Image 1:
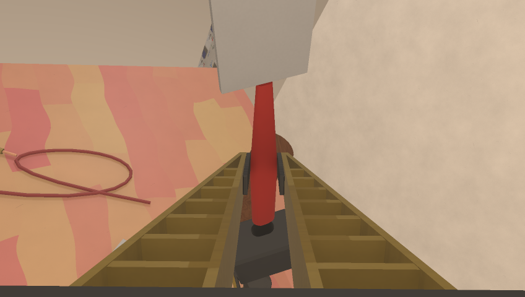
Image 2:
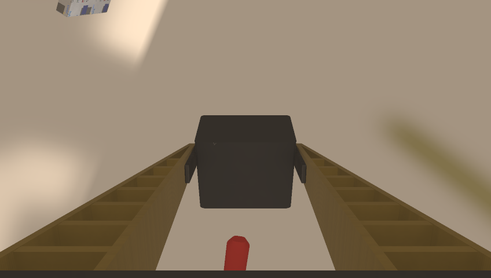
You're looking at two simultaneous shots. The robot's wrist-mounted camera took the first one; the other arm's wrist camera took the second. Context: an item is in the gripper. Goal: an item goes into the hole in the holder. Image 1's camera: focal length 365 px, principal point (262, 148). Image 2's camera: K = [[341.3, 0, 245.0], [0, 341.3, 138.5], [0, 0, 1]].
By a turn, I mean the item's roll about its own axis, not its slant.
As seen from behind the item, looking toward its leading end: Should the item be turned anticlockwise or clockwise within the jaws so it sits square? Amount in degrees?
Clockwise, 21 deg
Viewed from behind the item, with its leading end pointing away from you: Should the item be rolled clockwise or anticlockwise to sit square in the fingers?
Clockwise
